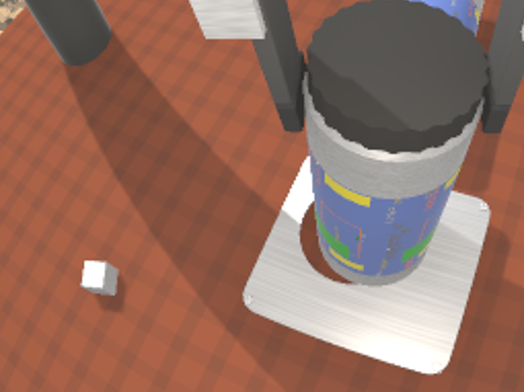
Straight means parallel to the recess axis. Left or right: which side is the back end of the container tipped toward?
Right

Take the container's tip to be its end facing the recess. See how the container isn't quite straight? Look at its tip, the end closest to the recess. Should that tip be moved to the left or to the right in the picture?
Right

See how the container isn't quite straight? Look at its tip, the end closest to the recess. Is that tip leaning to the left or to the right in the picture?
Left

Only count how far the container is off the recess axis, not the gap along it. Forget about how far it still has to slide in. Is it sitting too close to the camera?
Yes

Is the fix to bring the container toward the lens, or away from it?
Away from the lens, 6.8 mm.

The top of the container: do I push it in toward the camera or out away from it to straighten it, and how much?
In toward the camera, 3 degrees

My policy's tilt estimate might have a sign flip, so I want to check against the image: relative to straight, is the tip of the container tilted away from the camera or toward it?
The tip is tilted toward the camera.

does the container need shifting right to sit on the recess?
no

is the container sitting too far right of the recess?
yes

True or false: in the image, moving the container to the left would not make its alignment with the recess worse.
True
